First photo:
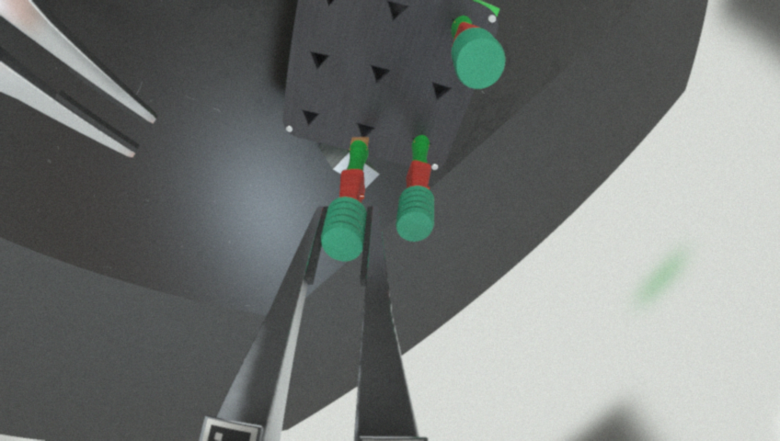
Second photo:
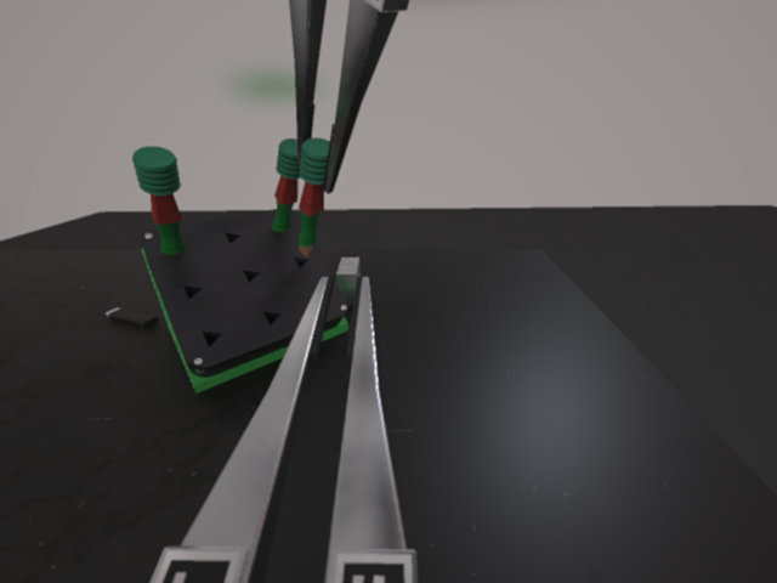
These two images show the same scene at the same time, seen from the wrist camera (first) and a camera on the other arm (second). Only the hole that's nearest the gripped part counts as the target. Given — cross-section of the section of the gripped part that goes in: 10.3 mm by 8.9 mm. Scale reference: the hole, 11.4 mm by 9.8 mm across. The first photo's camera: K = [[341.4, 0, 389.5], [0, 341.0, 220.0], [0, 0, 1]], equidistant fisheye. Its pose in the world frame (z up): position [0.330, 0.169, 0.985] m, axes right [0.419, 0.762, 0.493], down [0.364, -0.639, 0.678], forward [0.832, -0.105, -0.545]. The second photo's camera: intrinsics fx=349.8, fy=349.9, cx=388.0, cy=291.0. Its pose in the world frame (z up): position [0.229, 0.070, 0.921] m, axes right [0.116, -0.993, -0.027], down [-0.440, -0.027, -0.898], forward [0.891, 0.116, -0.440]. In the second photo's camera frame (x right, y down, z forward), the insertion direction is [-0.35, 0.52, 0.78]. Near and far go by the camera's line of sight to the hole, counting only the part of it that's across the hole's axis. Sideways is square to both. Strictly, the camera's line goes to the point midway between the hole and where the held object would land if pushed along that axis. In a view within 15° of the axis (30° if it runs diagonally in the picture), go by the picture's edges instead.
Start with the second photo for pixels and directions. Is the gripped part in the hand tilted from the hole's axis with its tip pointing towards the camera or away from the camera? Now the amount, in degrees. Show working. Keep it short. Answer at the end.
Tip at [306, 252]
50 mm back along its center line: [312, 202]
If it were straight, that would be at [318, 206]
The difference has a component of 1.9 px away from the camera
At about 1.06 px/mm, that's 1.9 / 1.06 = 1.8 mm
Its rear end leans asin(1.8 / 50) = 2° that way, so its tip points towards the camera
Answer: Towards, 2 degrees
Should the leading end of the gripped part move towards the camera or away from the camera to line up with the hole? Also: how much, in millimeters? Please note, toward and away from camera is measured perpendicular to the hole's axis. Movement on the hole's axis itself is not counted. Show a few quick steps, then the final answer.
The second photo: tip at [306, 252], hole at [300, 261]
The first photo: tip at [360, 141], hole at [364, 130]
Let g be the gap along the axis, d the offset away from the second photo's camera, and s the offset to the right in the second photo
s ≈ 1.9 mm
In the second photo it looks 7.8 mm out along the axis: 0.61 g + 0.8 d = 7.8
In the first photo it looks 0.3 mm across the axis (right is positive): 0.86 d - 0.5 s = 0.3
Solving: g = 10.9 mm, d = 1.5 mm
Answer: Towards, 1.5 mm
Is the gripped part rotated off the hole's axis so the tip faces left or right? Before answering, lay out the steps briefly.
Tip at [306, 252]
50 mm back along its center line: [312, 202]
If it were straight, that would be at [318, 206]
The difference has a component of 7.1 px left
At about 1.57 px/mm, that's 7.1 / 1.57 = 4.5 mm
Its rear end leans asin(4.5 / 50) = 5° that way, so its tip points right
Answer: Right
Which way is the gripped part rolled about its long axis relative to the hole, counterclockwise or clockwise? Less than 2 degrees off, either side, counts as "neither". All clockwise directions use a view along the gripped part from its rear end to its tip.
Counterclockwise
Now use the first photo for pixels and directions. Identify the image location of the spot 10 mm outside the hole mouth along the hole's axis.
[361, 137]
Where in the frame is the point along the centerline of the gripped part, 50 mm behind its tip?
[352, 186]
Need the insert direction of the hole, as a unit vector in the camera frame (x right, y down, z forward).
[0.11, -0.66, 0.75]
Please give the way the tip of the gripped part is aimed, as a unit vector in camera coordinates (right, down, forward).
[0.01, -0.64, 0.77]
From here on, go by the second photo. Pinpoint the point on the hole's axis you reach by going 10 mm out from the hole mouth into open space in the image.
[302, 254]
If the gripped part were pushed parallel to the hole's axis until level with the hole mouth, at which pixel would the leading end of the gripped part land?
[303, 260]
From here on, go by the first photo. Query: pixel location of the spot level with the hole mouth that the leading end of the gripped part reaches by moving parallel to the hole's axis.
[363, 133]
